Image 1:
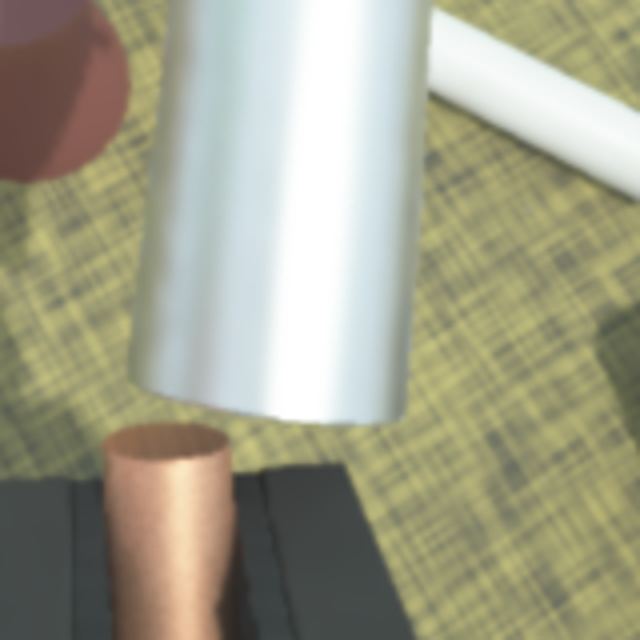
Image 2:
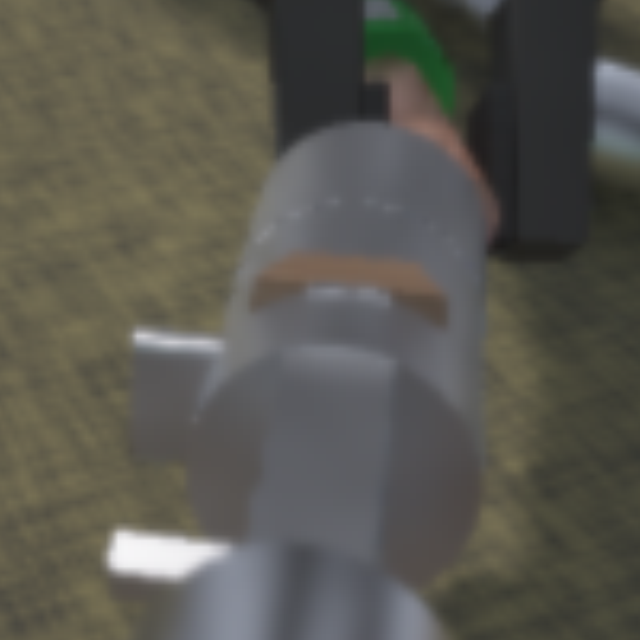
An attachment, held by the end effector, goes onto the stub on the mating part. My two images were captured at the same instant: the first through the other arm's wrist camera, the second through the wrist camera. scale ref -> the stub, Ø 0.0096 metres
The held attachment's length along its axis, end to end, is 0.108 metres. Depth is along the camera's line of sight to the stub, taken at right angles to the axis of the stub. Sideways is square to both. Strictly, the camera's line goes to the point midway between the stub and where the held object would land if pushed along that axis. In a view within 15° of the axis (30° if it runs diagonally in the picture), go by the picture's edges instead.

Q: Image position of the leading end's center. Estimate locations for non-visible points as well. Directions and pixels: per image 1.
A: x=263, y=397
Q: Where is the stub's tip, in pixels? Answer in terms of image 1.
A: x=166, y=440
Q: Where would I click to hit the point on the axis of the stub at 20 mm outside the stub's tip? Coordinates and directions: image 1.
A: x=157, y=172
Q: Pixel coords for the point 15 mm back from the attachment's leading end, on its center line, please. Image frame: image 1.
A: x=281, y=197
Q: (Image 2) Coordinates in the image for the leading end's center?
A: x=370, y=227
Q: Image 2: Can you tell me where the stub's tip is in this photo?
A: x=447, y=217
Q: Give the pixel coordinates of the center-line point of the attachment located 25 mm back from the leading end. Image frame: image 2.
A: x=351, y=349
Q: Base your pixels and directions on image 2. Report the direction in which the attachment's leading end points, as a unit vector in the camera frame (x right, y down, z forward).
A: [0.18, -0.31, 0.93]
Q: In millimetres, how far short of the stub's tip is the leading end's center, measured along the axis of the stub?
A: 2.8 mm
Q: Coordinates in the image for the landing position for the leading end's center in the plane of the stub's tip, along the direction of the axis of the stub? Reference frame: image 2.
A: x=367, y=219
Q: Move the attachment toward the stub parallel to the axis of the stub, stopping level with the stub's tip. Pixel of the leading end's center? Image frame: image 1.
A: x=264, y=434
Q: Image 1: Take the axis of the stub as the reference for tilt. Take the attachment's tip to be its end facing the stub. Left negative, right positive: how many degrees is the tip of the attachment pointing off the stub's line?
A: -8°
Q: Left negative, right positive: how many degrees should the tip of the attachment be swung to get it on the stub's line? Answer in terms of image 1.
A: 8°
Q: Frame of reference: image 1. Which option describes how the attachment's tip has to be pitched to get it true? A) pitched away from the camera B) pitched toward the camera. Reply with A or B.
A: A
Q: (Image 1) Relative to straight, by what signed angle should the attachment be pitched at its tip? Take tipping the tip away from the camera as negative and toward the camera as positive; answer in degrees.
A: -7°
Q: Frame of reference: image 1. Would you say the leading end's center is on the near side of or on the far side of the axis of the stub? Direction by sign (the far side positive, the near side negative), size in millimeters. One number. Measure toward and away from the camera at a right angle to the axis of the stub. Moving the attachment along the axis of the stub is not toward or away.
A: 1.2
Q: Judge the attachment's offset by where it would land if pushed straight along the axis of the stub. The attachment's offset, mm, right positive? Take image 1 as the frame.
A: 7.4 mm
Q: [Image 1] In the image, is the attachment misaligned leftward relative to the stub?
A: No
